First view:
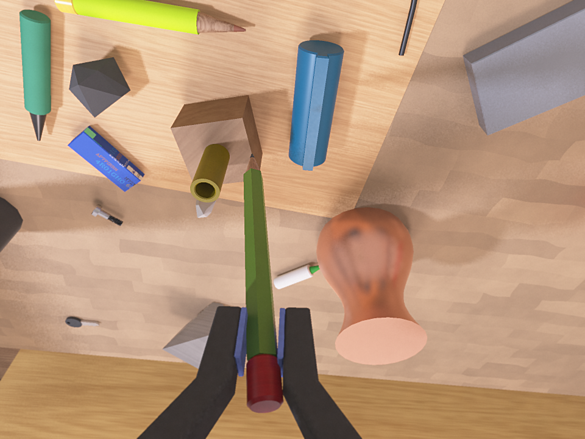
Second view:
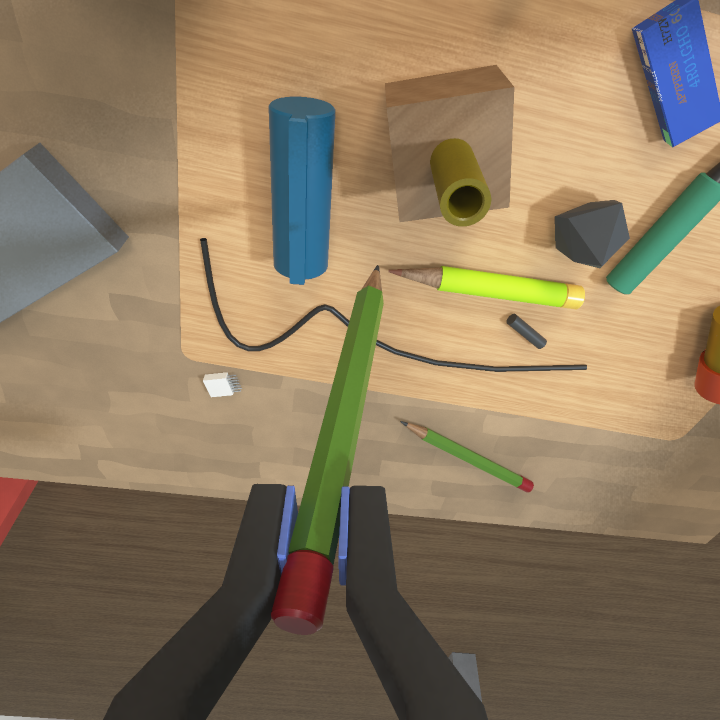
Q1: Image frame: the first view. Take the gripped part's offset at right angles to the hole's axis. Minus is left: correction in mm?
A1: -20.8 mm

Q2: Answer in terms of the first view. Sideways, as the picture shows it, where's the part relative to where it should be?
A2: Too far right

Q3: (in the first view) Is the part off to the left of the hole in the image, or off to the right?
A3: It's off to the right.

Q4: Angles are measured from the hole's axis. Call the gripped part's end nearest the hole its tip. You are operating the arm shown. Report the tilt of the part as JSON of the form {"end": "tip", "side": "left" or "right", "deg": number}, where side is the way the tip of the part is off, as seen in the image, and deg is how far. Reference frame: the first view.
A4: {"end": "tip", "side": "left", "deg": 7}

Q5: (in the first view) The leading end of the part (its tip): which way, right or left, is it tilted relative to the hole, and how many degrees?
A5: Left, 7°

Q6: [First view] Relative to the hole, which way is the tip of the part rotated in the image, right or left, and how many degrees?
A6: Left, 7 degrees

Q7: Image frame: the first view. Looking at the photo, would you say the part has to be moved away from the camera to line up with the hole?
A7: Yes

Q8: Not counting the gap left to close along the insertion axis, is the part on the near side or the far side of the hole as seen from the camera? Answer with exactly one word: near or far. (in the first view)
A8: near

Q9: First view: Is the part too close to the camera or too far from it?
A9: Too close
